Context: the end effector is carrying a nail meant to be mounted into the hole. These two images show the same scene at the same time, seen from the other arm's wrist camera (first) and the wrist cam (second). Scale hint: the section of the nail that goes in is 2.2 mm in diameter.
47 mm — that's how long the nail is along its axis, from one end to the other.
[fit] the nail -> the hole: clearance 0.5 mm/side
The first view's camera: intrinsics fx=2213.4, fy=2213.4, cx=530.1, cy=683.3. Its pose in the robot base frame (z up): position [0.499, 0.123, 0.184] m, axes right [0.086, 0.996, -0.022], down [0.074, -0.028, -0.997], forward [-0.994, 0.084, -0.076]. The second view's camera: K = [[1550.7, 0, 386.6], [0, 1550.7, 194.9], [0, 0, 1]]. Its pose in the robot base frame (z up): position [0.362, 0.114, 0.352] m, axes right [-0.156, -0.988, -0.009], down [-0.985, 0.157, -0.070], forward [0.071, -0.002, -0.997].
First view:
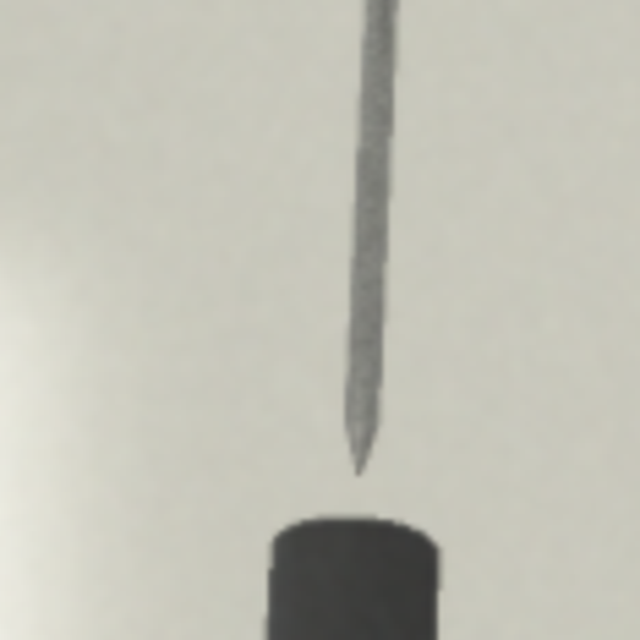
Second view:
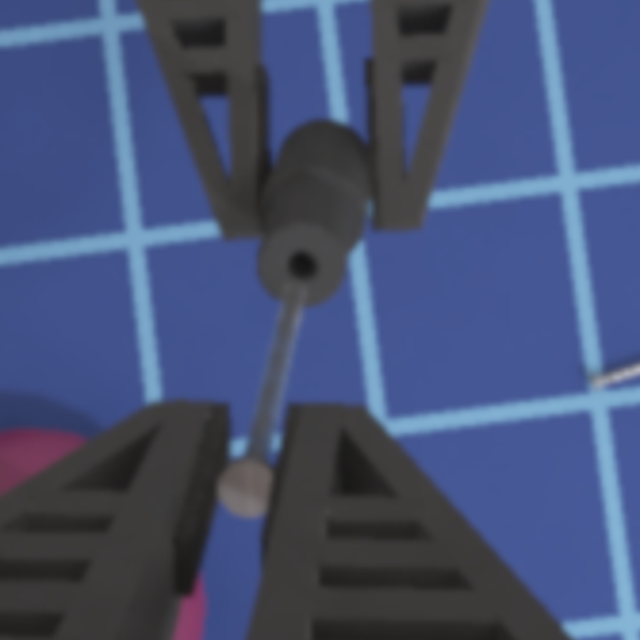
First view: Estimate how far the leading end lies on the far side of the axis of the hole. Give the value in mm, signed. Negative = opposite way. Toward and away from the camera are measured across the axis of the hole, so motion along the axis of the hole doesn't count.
0
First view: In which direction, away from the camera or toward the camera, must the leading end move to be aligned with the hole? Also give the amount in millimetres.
0 mm
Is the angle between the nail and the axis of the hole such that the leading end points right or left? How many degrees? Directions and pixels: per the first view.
0°
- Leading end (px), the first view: [359, 475]
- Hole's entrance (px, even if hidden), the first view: [356, 543]
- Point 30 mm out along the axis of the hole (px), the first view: [376, 93]
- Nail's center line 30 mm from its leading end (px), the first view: [379, 33]
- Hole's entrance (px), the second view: [300, 266]
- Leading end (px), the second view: [297, 280]
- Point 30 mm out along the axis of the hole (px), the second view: [275, 376]
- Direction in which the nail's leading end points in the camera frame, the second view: [0.02, -0.29, 0.96]
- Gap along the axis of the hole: 4 mm
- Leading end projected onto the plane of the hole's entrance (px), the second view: [300, 266]
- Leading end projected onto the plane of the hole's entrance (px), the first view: [356, 543]
